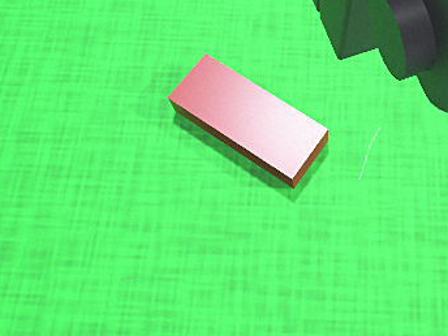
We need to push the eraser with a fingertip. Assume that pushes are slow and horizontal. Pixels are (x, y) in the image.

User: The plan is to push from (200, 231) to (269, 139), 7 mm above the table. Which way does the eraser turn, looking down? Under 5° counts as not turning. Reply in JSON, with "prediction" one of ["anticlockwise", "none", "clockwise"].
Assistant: {"prediction": "anticlockwise"}
